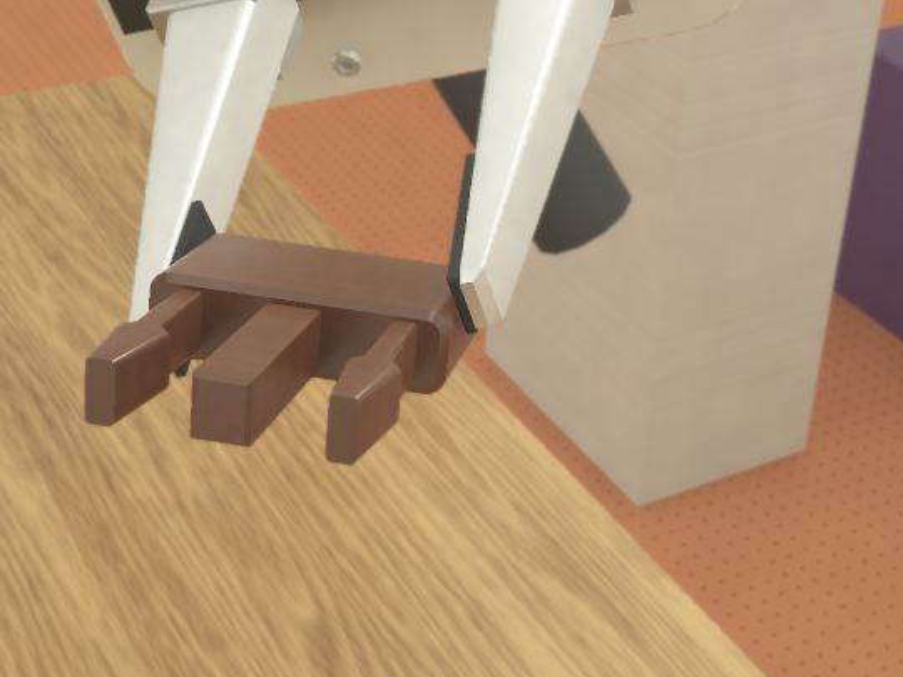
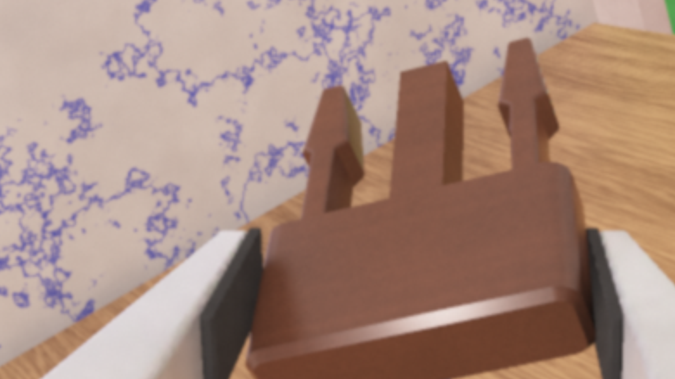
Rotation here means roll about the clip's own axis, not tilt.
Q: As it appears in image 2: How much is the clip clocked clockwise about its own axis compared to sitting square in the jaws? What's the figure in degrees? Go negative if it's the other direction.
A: -17
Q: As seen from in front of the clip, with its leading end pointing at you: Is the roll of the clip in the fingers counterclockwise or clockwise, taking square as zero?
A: Clockwise
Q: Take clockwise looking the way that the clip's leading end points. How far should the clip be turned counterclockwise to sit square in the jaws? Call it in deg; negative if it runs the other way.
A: -17
